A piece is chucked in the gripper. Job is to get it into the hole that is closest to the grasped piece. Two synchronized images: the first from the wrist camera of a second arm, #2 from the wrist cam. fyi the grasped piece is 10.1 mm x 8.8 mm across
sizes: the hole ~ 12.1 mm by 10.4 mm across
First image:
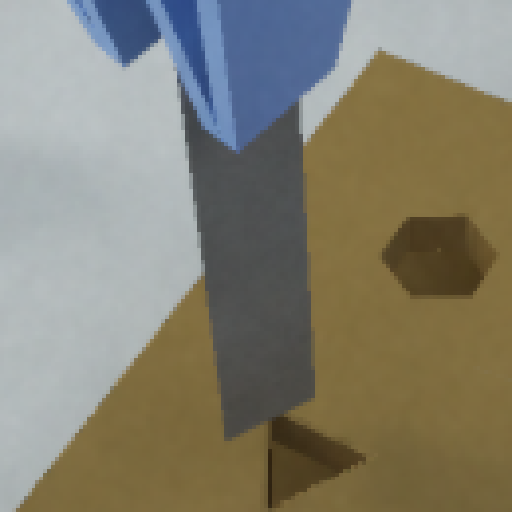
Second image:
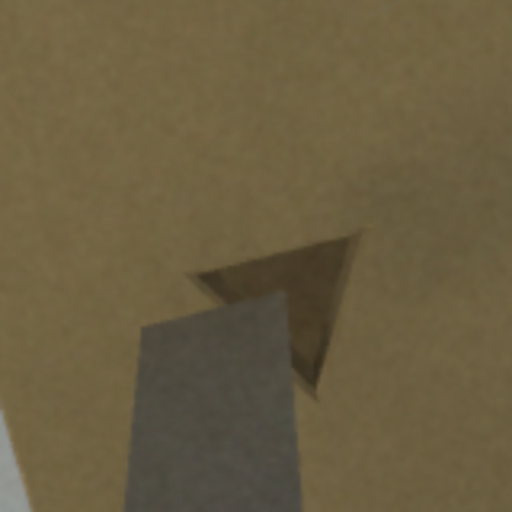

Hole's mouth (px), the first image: [302, 456]
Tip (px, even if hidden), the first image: [257, 401]
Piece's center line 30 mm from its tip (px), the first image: [237, 206]
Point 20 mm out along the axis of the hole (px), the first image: [295, 342]
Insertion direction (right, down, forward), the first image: [-0.03, 0.59, 0.80]
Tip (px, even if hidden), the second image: [224, 346]
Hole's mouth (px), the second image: [291, 301]
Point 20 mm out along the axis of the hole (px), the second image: [299, 387]
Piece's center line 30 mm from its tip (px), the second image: [224, 496]
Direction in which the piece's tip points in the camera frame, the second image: [0.00, -0.23, 0.97]
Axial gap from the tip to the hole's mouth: 6.7 mm
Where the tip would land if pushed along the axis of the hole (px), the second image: [223, 319]
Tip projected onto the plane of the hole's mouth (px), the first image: [260, 436]

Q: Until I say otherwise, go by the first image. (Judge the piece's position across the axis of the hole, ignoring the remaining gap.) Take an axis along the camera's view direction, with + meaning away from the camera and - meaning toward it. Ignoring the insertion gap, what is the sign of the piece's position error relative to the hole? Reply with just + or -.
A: +

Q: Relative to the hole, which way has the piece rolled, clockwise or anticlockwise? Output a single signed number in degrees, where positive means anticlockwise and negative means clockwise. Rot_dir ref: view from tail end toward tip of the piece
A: 0.0

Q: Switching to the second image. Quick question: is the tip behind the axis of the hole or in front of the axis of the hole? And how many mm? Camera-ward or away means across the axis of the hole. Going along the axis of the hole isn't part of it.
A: Behind, 1.1 mm

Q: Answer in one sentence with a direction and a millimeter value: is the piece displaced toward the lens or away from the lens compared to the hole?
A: It is displaced 1.1 mm away from the lens.

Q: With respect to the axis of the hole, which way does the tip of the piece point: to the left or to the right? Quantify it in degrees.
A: Right, 0.1 degrees
